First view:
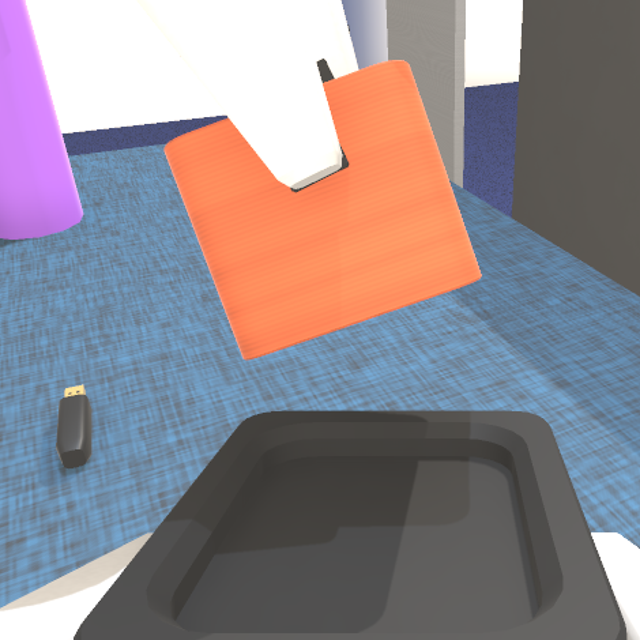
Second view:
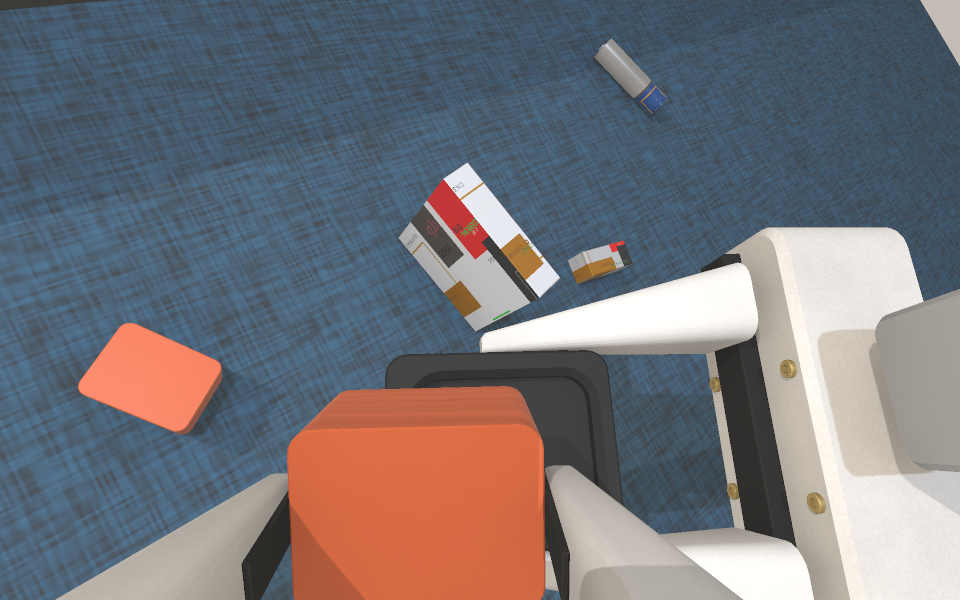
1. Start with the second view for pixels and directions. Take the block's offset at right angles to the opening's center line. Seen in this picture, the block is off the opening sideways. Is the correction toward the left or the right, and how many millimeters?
Toward the right, 21.1 mm

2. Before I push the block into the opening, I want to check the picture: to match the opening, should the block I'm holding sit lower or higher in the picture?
higher

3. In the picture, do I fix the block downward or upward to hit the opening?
Fix it upward in the picture.

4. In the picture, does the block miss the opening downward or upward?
It misses downward in the picture.

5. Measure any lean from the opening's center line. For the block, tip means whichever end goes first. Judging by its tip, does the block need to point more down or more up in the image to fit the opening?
down

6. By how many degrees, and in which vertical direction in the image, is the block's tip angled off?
19.5° up

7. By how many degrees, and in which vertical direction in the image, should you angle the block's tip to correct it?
19.5° down

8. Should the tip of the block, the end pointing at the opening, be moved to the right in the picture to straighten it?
No

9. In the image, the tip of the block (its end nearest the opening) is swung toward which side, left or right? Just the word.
right
